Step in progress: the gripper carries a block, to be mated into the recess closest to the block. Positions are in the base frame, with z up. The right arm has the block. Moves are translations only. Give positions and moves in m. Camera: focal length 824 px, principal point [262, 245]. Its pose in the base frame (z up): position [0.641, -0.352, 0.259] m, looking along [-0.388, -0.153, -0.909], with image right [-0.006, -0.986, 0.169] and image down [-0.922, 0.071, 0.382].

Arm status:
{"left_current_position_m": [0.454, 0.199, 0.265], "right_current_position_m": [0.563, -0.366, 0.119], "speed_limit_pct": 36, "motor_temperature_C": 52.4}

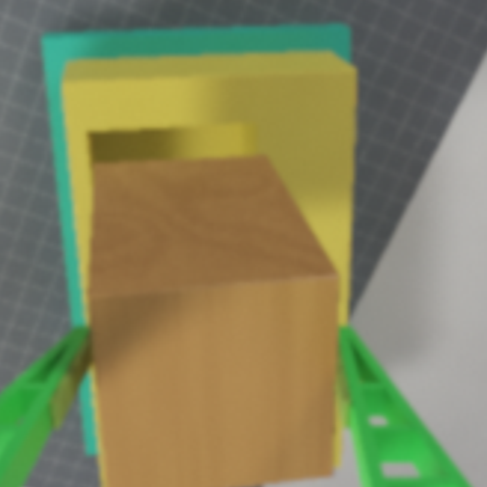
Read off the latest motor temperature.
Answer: 52.4 C
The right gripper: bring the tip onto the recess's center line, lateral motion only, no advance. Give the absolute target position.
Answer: [0.561, -0.366, 0.119]
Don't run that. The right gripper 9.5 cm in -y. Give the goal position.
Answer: [0.563, -0.461, 0.119]
